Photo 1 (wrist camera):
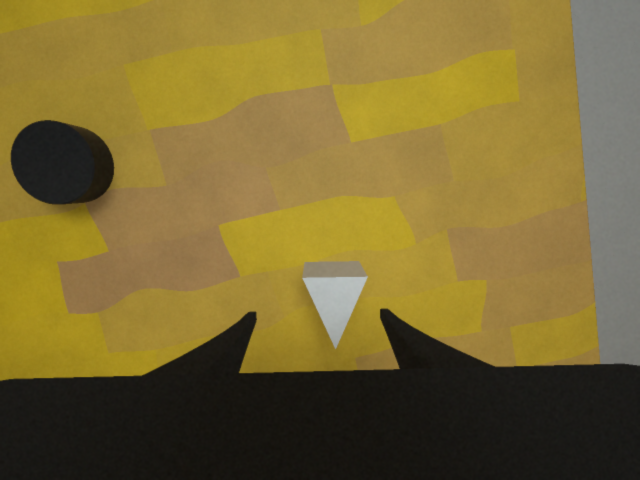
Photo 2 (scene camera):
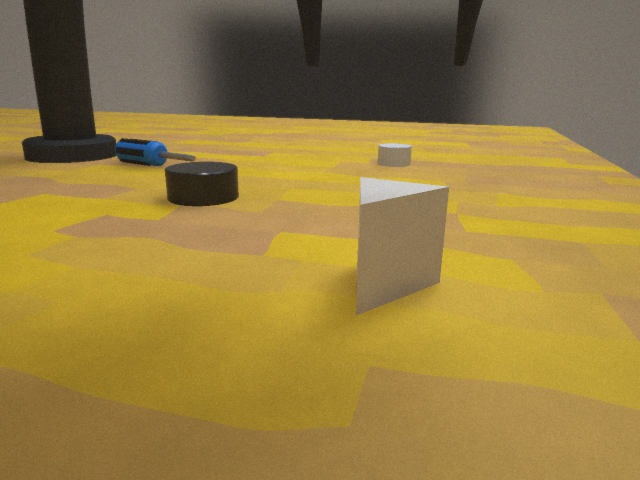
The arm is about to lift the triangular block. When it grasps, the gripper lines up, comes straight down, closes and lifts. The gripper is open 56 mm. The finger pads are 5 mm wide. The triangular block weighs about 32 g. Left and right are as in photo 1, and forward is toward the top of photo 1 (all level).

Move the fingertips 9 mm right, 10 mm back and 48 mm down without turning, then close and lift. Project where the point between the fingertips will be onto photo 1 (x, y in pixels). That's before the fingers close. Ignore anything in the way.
(333, 301)

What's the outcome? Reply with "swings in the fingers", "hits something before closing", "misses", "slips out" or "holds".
holds

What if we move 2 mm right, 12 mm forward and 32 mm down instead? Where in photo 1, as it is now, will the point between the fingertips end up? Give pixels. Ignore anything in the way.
(321, 271)
